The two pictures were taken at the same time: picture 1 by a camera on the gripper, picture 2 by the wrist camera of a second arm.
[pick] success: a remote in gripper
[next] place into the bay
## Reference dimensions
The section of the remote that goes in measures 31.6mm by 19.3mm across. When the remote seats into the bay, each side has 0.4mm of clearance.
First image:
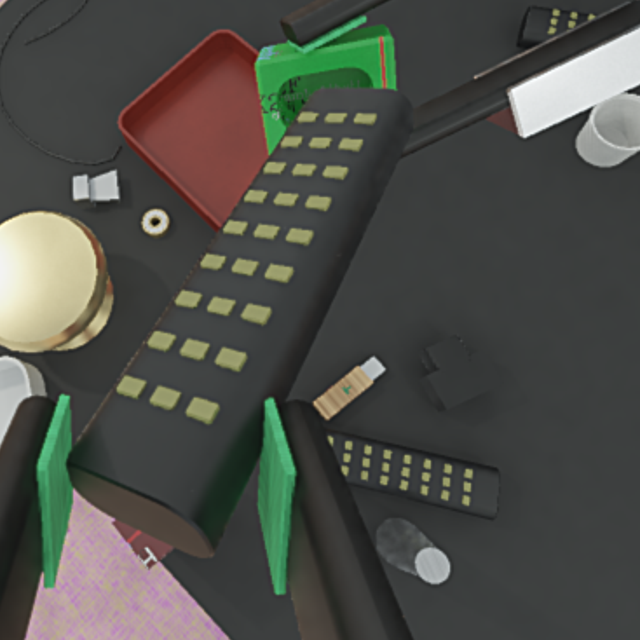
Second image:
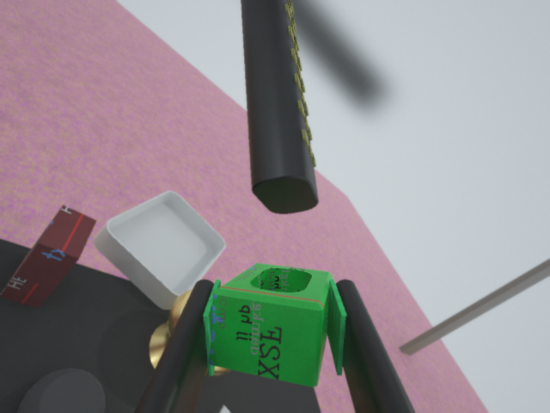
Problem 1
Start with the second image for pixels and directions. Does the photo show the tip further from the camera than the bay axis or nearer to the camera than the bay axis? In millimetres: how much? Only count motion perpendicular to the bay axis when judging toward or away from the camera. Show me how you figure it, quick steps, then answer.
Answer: The second image: tip at [287, 198], bay at [283, 278]
The first image: tip at [358, 116], bay at [324, 100]
Let g be the gap along the axis, d the offset away from the second image's camera, and s the offset to the right in the second image
s ≈ -0.3 mm
In the second image it looks 26.8 mm out along the axis: 0.97 g + 0.26 d = 26.8
In the first image it looks 9.6 mm across the axis (right is positive): -0.96 d - 0.29 s = 9.6
Solving: g = 30.3 mm, d = -9.9 mm
So: 9.9 mm nearer
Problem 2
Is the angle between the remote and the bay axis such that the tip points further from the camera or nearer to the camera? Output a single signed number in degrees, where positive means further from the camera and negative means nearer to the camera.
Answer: -24
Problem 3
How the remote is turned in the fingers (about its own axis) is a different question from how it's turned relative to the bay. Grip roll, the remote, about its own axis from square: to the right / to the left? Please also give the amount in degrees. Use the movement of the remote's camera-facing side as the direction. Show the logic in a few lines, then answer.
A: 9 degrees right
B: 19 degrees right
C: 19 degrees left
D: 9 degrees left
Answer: Across its tip, its midline runs from [262, 203] to [313, 193]
Square in the fingers, that would run from [266, 205] to [310, 190]
So it's rolled about 19° to the right
So: B
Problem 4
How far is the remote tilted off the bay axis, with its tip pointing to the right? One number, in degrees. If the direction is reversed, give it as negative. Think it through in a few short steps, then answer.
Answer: Tip at [287, 198]
50 mm back along its center line: [275, 84]
If it were straight, that would be at [297, 50]
The difference has a component of 21.0 px to the left
At about 2.7 px/mm, that's 21.0 / 2.7 = 7.8 mm
Its rear end leans asin(7.8 / 50) = 9° that way, so its tip points to the right
So: +9
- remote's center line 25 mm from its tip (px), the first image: [330, 165]
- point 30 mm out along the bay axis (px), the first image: [325, 126]
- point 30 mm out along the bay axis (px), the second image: [288, 199]
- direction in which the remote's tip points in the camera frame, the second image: [0.08, 0.93, -0.37]
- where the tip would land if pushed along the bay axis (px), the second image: [281, 286]
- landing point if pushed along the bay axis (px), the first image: [353, 90]
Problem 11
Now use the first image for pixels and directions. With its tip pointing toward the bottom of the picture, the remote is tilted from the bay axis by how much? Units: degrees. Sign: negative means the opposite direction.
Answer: -18
